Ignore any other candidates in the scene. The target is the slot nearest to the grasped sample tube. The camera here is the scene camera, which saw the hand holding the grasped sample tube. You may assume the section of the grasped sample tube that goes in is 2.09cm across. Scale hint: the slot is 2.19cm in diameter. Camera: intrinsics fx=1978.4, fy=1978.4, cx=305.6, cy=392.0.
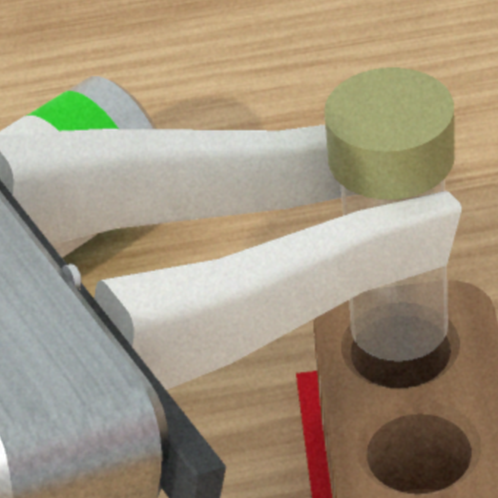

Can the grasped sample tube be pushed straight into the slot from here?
Yes. It's lined up and straight, so push it straight in.
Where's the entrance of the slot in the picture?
(400, 344)
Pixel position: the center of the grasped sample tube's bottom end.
(399, 328)
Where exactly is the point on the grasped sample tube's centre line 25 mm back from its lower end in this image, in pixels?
(395, 244)
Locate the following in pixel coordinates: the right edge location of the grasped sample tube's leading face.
(443, 326)
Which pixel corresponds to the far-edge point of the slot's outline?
(398, 309)
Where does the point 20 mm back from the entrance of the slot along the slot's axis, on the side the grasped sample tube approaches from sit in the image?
(397, 279)
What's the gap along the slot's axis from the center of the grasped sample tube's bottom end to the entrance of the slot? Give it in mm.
5.3 mm
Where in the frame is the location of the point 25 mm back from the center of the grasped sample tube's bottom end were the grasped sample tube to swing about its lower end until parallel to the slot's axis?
(395, 244)
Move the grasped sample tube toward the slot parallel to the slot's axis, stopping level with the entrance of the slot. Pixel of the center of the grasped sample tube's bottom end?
(400, 345)
